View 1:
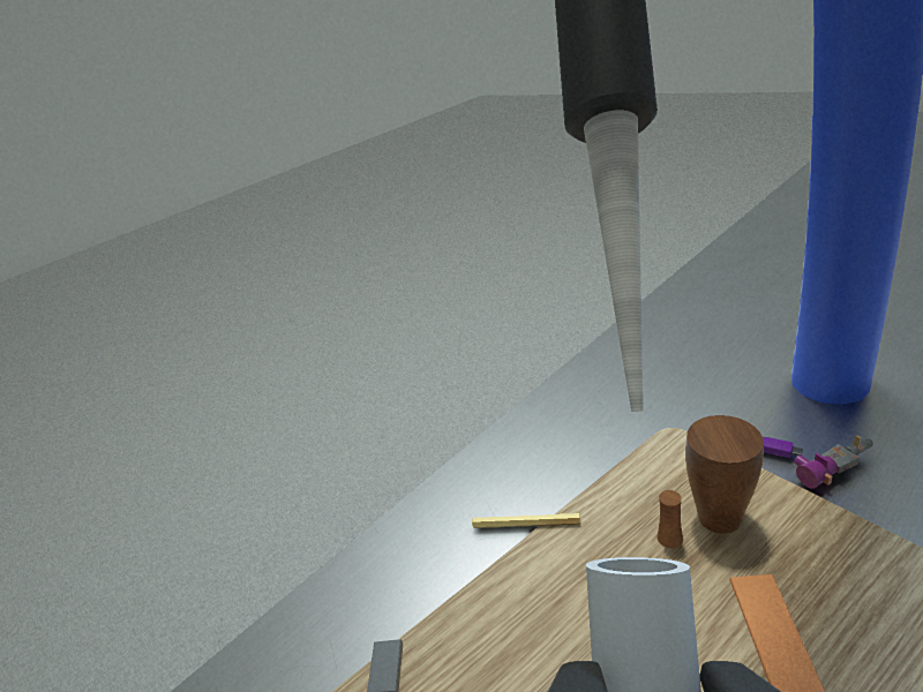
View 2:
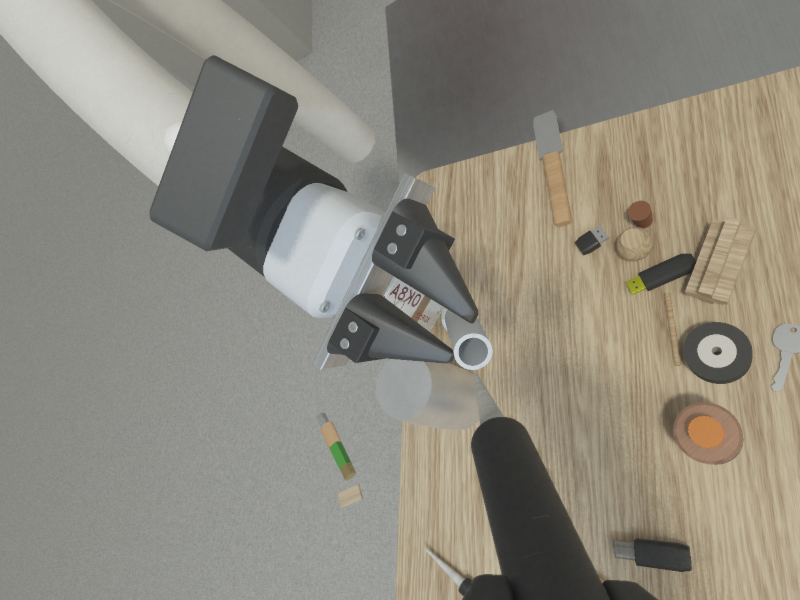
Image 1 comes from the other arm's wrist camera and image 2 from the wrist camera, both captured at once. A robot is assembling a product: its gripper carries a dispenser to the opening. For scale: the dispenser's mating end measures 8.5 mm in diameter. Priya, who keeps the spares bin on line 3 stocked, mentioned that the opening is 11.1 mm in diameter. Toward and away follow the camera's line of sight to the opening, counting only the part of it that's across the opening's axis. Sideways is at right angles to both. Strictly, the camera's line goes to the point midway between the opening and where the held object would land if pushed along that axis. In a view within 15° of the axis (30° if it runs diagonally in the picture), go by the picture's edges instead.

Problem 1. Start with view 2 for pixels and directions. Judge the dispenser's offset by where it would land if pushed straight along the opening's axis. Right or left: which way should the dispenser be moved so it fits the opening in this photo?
right
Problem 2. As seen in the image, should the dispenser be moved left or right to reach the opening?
Right
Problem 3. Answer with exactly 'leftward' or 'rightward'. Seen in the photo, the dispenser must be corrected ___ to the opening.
rightward
